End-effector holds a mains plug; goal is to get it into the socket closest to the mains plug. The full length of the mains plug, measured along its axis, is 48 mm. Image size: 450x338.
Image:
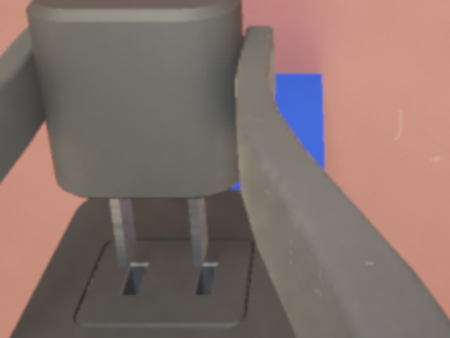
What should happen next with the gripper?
It's lined up and straight, so slide it straight in.

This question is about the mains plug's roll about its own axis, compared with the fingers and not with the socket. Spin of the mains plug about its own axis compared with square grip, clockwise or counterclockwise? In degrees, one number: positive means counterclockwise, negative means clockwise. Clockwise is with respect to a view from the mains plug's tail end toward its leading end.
0
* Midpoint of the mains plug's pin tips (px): (164, 256)
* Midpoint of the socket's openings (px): (169, 278)
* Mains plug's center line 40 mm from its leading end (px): (141, 42)
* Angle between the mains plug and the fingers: 94 degrees
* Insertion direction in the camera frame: [0.00, 0.91, 0.41]
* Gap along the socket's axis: 5.0 mm
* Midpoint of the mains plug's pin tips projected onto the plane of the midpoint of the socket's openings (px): (167, 279)
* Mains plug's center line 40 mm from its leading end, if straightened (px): (141, 43)
